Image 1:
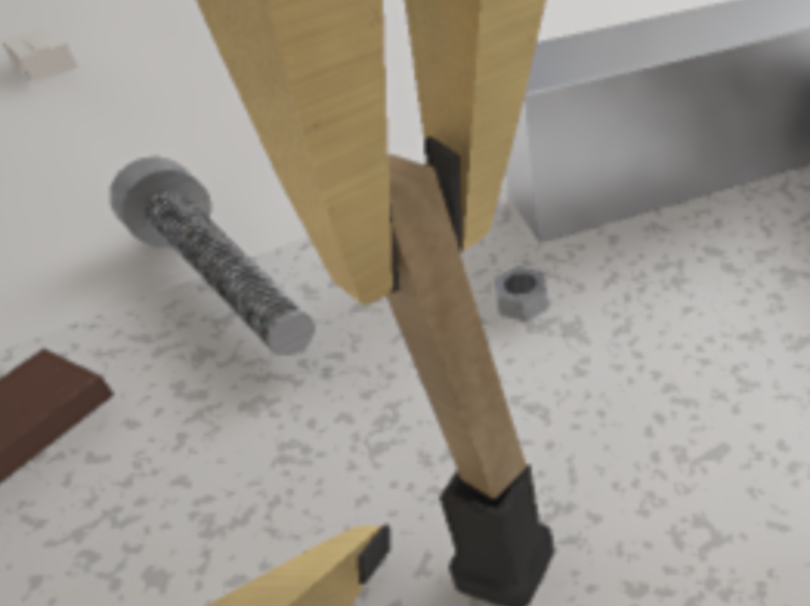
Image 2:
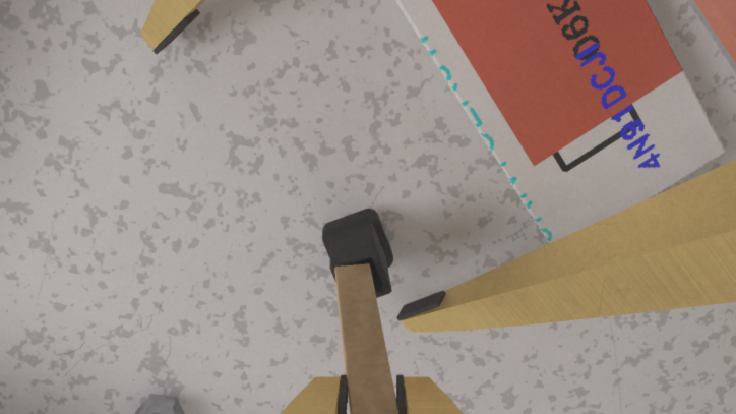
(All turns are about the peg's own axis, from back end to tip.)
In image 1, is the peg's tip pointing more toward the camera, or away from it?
Away

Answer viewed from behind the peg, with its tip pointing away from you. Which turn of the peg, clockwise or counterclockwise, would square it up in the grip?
Clockwise

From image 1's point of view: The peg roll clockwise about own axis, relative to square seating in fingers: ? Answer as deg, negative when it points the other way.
-3

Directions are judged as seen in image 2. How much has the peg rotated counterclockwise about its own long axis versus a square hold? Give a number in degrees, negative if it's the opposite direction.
3

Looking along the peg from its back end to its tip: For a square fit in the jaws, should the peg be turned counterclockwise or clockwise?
Clockwise
